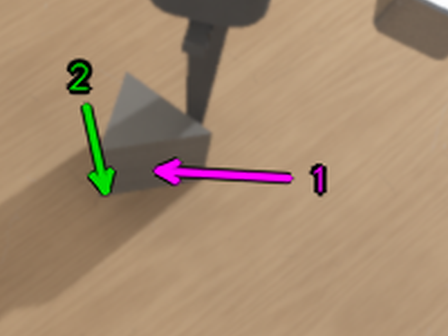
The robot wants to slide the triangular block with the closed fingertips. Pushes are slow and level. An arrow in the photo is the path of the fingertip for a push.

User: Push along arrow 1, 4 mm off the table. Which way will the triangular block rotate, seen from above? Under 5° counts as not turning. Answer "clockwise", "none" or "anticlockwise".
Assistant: clockwise
